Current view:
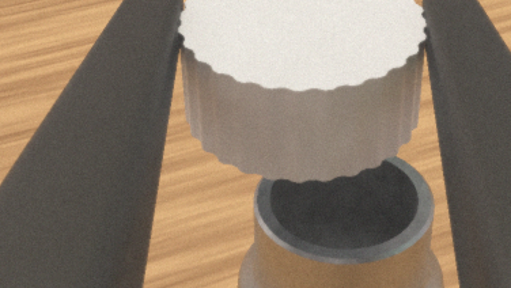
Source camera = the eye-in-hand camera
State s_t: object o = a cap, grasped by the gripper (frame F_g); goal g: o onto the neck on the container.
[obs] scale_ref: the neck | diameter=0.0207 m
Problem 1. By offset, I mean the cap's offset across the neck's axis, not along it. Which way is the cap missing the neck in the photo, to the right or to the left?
It's missing it to the left.
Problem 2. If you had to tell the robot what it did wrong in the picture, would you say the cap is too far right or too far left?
I'd say it's too far left.
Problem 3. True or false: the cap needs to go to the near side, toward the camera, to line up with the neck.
True
